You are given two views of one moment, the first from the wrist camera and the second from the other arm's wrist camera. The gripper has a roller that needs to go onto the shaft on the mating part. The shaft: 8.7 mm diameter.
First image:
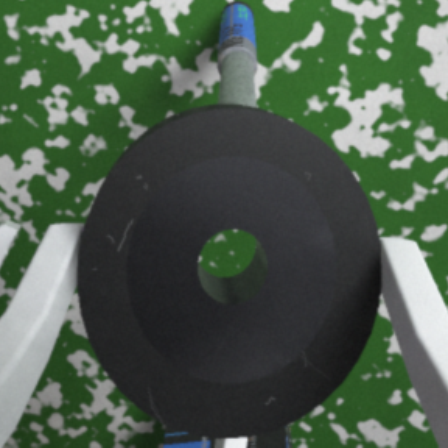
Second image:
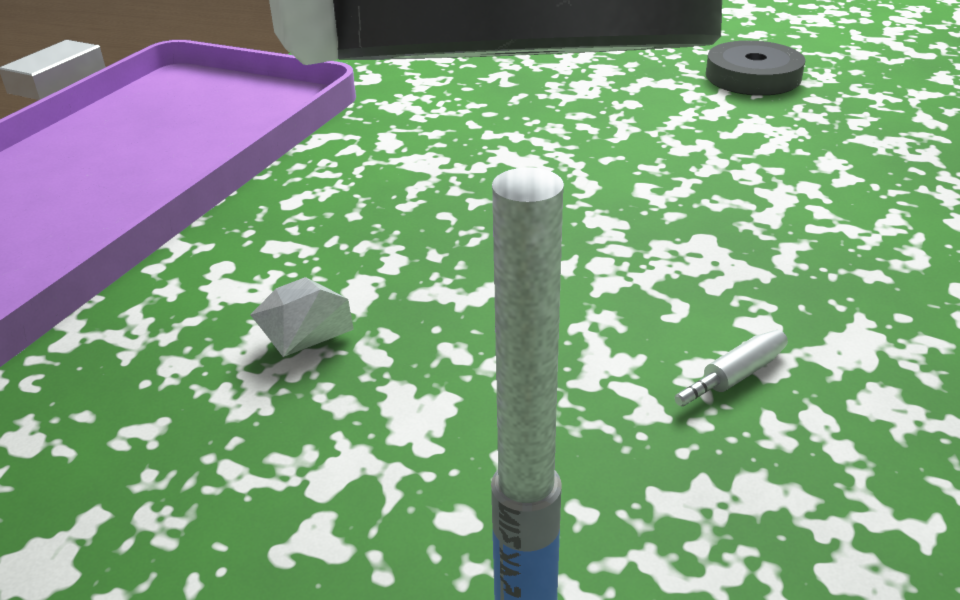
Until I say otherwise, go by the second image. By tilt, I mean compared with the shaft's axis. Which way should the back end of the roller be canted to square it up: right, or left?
It should be canted right.

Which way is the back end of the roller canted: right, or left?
It's canted left.

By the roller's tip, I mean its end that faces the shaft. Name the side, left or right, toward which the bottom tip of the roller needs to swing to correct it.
left

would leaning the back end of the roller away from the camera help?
no

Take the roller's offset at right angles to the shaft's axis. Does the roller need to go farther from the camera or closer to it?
Farther from the camera, by 3 mm.
